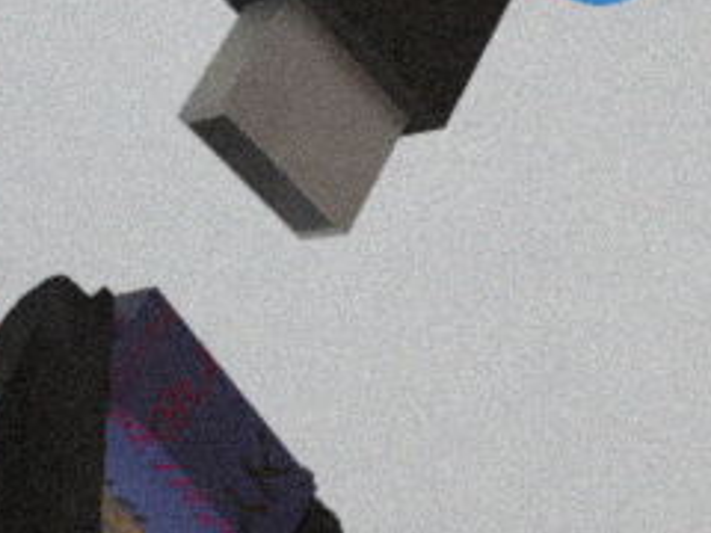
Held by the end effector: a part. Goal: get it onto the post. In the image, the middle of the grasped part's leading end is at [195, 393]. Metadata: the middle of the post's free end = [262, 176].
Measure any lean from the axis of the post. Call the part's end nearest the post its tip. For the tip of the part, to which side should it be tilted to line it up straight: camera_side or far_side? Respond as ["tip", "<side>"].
["tip", "camera_side"]
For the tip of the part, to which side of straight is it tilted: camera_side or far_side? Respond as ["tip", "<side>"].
["tip", "far_side"]
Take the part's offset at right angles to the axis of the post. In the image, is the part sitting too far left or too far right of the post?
Right
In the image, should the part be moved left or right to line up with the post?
Left
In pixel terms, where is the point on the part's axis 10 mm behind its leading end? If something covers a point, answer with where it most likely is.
[149, 463]
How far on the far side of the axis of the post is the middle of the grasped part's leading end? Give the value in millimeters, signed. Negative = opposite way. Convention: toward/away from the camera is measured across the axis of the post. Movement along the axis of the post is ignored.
-11.7
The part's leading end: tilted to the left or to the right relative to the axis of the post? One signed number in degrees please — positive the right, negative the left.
4
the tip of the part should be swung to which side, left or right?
left
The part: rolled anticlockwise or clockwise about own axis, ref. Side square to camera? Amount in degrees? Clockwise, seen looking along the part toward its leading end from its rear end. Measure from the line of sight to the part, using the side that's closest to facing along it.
30° clockwise
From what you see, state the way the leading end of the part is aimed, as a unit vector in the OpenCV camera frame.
[0.49, -0.65, 0.58]
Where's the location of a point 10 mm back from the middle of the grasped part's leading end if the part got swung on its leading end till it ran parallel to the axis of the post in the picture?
[152, 472]
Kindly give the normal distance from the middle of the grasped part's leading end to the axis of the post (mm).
13.0
